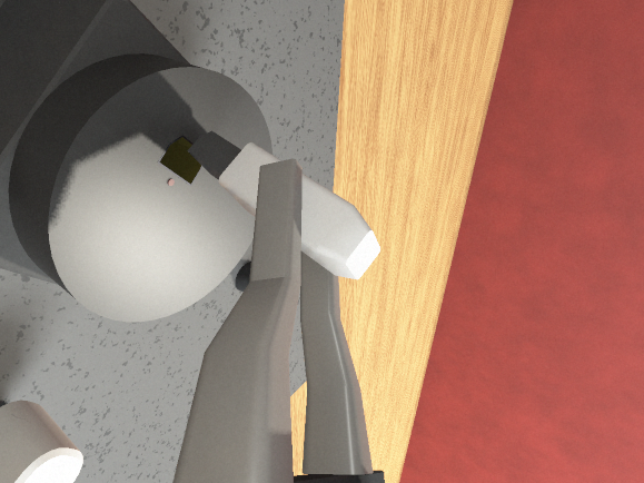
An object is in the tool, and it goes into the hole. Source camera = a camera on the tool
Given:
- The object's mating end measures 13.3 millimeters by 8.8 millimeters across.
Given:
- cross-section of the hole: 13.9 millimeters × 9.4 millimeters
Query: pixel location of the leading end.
(209, 151)
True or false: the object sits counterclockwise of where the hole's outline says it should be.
False.
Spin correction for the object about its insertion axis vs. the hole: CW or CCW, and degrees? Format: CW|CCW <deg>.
CCW 5
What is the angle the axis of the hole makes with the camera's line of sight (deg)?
42 deg
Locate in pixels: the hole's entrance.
(184, 159)
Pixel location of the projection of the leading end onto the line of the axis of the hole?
(193, 163)
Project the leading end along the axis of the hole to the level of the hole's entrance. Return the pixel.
(200, 147)
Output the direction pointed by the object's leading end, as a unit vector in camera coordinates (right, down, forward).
[-0.73, -0.50, 0.47]
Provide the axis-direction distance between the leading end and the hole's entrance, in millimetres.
4 mm
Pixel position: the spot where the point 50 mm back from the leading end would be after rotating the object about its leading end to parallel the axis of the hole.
(354, 211)
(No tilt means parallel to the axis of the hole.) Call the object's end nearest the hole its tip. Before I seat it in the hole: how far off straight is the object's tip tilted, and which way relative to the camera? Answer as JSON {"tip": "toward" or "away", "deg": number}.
{"tip": "toward", "deg": 2}
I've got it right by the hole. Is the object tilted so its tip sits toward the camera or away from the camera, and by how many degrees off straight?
Tip toward the camera, 2°
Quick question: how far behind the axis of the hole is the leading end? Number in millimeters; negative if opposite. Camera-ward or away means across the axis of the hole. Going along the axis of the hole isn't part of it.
4
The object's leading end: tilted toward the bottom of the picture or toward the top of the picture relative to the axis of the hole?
up
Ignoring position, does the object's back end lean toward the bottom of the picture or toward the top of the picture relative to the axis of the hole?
down
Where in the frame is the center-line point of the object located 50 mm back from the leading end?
(342, 241)
